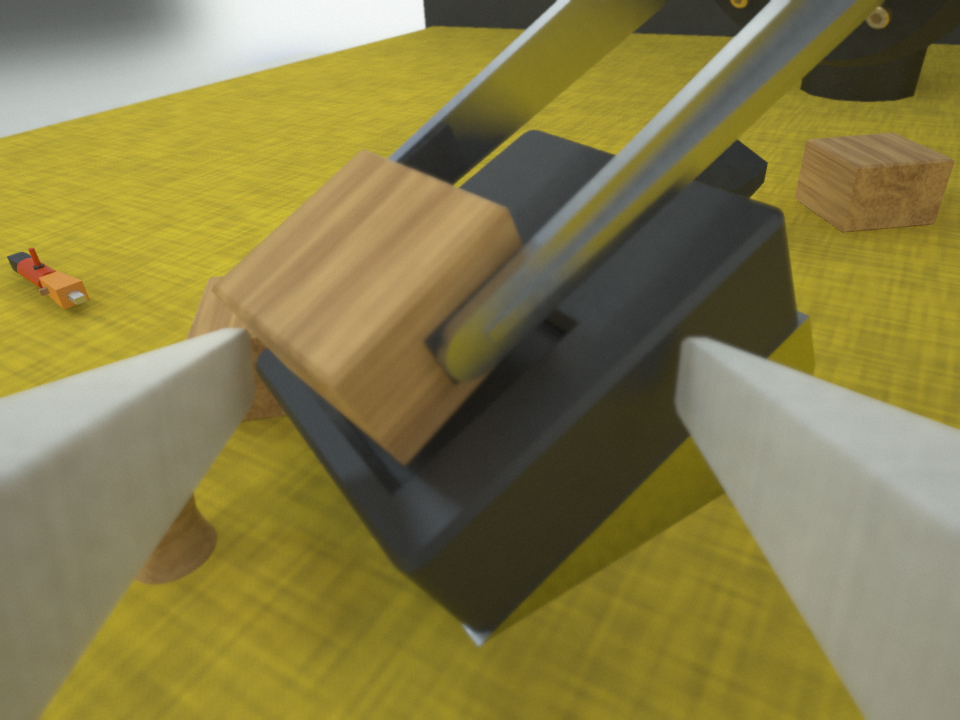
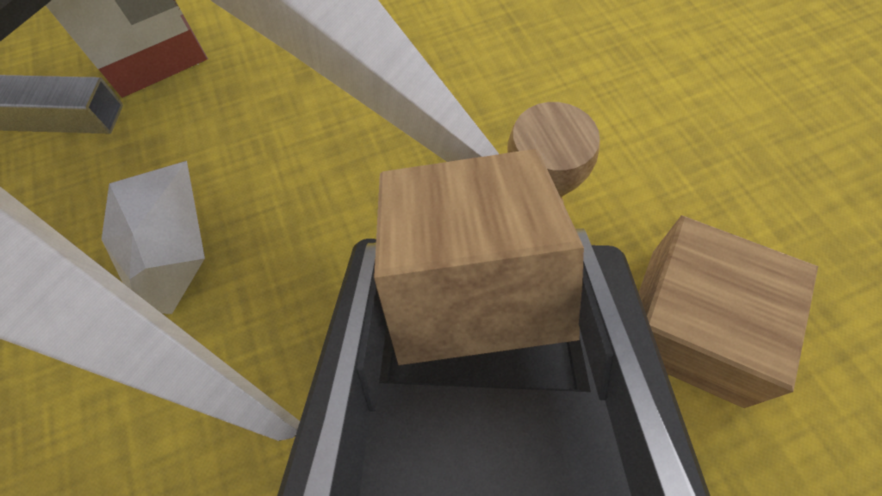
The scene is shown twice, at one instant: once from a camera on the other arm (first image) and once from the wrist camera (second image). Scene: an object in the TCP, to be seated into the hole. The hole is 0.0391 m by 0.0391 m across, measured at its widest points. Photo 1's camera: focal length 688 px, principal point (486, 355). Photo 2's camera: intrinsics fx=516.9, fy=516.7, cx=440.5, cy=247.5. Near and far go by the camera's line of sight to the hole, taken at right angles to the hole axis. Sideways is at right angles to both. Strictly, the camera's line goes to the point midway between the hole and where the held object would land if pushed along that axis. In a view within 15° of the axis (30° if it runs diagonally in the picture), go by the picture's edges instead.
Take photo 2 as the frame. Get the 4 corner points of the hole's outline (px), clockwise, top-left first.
(407, 255), (556, 259), (579, 383), (386, 375)

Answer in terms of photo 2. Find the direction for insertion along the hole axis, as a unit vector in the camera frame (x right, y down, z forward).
[0.01, 0.78, 0.62]

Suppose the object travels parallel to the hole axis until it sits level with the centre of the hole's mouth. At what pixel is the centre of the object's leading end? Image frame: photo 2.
(476, 308)

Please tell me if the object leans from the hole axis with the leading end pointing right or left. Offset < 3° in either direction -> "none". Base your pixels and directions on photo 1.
none

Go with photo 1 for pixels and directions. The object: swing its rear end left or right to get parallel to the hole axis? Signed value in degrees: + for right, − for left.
-1

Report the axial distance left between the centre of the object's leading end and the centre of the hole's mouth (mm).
4.5 mm

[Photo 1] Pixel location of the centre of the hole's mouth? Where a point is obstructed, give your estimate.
(425, 351)

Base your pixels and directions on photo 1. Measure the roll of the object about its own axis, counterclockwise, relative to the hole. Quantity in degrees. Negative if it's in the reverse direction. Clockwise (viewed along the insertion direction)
7

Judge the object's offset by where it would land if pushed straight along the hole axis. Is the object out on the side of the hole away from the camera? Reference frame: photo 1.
No

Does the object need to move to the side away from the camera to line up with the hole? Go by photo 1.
Yes

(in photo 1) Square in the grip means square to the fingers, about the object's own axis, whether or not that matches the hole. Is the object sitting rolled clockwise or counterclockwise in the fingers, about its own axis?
counterclockwise

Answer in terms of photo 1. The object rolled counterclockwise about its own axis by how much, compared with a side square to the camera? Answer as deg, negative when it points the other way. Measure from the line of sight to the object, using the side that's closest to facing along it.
16

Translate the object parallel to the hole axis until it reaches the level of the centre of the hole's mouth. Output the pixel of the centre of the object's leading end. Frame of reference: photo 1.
(425, 357)

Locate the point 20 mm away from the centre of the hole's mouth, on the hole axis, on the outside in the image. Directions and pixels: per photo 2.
(485, 243)

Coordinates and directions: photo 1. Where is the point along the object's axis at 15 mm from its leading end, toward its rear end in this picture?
(377, 290)

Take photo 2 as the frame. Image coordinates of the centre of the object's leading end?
(477, 294)

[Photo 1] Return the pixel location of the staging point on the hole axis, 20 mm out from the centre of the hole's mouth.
(371, 278)

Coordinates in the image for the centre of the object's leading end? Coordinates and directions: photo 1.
(413, 341)

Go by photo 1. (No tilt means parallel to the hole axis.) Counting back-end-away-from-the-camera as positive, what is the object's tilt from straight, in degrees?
-7 degrees

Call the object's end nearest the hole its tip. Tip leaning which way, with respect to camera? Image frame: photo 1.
Away from the camera.

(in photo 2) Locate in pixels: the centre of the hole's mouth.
(481, 310)

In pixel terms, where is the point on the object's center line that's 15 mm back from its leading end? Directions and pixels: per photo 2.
(471, 242)
